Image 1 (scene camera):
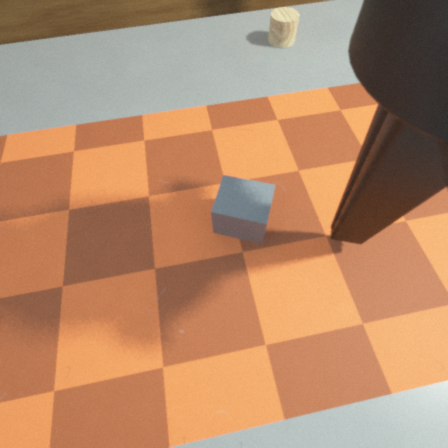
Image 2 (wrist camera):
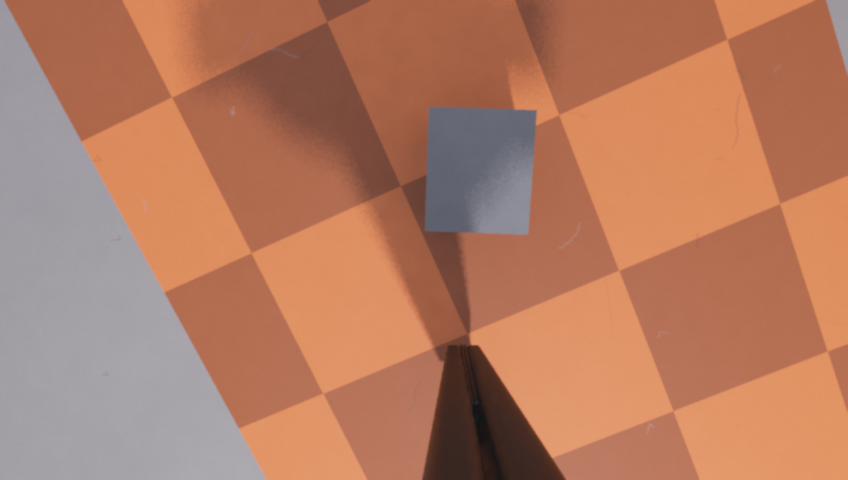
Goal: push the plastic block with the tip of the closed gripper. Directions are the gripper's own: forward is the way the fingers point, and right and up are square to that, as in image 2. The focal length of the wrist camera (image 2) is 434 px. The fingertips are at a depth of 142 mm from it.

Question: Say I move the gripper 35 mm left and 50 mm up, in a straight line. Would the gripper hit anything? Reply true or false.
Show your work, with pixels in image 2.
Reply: Path of the gripper's tip: [463, 370] to [352, 218]
Height above the table: 9 mm to 9 mm
Nothing is in the way.
Answer: false
